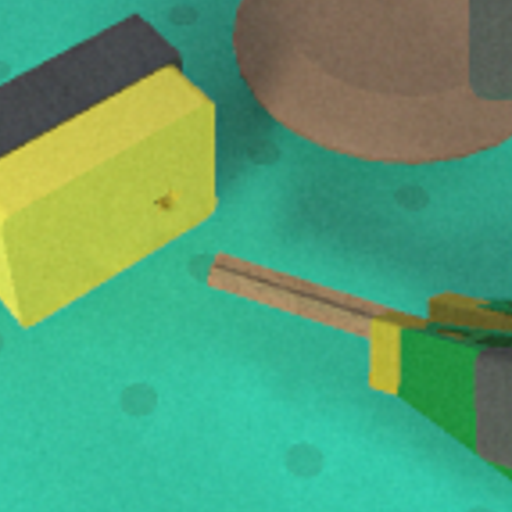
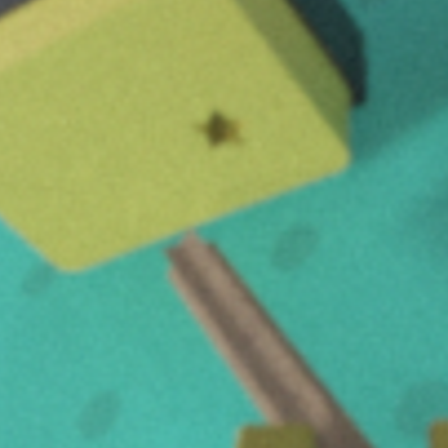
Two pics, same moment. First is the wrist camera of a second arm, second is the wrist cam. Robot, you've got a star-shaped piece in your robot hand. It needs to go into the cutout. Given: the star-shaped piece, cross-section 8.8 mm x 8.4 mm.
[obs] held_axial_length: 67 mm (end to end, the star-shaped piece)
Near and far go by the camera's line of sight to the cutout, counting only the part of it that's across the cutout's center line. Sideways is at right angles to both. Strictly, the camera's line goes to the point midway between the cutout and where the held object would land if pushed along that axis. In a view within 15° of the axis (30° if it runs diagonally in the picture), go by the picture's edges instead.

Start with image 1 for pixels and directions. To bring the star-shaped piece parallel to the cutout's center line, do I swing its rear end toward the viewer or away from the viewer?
toward

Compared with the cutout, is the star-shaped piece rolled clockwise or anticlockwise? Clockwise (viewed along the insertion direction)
clockwise

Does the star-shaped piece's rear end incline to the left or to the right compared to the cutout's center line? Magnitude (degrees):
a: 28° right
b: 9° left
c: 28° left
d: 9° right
a

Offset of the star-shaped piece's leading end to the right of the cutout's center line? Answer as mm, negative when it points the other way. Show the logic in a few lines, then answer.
Tip at [212, 268], cutout at [168, 201]
Gap along the axis ≈ 24.4 mm
Pushed straight in, it lands at [154, 208]
Its miss has a component of 14.6 px to the left
Scale that way ≈ 3.84 px/mm
Offset = 14.6 / 3.84 = 3.8 mm
Answer: -3.8
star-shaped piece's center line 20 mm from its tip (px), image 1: [287, 293]
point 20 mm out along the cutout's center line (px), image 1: [214, 249]
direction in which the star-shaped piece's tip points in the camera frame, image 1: [-0.93, -0.30, 0.23]
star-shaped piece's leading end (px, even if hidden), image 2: [186, 252]
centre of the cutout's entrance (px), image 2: [221, 130]
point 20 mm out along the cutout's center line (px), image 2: [212, 222]
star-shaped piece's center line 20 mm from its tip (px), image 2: [241, 327]
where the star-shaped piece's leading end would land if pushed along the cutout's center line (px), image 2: [199, 139]

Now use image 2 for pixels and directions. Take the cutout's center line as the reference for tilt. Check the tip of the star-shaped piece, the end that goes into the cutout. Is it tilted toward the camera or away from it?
Away from it
